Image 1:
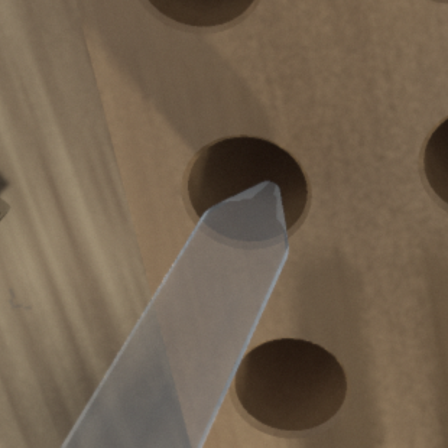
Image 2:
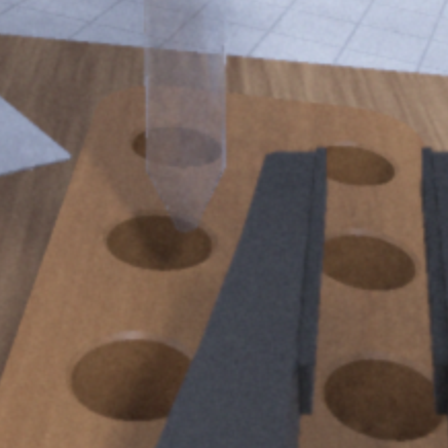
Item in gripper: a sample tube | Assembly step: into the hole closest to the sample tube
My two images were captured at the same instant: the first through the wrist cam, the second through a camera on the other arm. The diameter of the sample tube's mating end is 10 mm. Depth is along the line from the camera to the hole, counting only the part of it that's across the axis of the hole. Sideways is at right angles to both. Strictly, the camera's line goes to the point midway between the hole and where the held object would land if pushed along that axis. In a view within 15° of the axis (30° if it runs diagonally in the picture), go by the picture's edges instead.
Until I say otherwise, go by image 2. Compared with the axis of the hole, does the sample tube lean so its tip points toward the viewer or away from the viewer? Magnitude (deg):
away, 1°
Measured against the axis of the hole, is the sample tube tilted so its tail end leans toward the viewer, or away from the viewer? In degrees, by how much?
toward, 1°
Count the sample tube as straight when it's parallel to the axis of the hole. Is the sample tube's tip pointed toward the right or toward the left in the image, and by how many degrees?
Toward the right, 6°
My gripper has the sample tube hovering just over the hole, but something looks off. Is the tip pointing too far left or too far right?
Too far right.
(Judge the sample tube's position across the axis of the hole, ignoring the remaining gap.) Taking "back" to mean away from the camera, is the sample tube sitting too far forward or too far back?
too far back
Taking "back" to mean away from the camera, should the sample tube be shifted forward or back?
forward
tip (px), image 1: (269, 190)
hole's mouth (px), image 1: (246, 193)
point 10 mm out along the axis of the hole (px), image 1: (224, 246)
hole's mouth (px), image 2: (160, 238)
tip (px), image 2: (186, 227)
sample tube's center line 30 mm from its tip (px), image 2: (185, 18)
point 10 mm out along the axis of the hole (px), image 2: (168, 171)
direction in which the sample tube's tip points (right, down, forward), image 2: [-0.05, 0.93, 0.35]
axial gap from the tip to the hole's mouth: 1.6 mm
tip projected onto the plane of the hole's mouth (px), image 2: (185, 237)
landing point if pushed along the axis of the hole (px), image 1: (271, 183)
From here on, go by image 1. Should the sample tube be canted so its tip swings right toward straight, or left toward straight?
Left
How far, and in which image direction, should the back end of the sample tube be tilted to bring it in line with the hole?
5° to the right
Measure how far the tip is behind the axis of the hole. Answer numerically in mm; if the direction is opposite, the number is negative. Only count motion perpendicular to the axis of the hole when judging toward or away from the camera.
-2.3
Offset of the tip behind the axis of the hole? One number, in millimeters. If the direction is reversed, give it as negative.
-2.3
